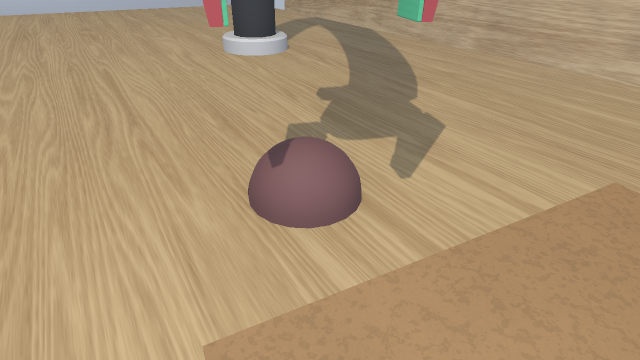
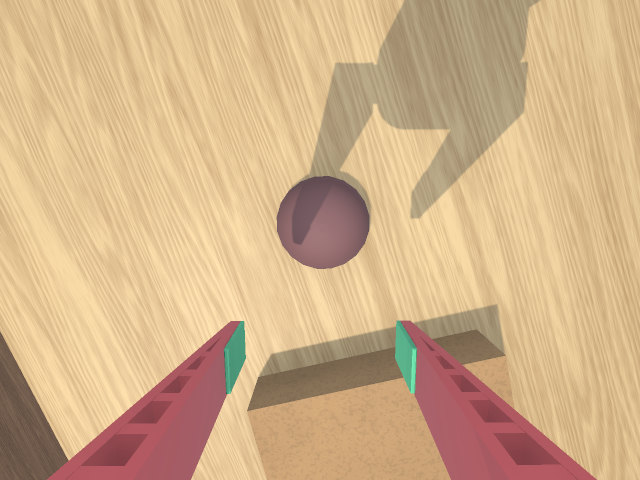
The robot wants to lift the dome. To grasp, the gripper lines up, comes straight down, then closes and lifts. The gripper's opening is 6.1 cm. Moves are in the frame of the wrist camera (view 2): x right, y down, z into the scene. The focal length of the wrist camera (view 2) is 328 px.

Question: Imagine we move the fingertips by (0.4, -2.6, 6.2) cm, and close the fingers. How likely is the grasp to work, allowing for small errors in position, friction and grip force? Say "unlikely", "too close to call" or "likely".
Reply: unlikely

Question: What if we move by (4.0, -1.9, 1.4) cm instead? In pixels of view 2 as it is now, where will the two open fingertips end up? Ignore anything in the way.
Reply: (342, 288) and (478, 288)

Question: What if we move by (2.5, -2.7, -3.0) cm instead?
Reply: (304, 283) and (498, 282)
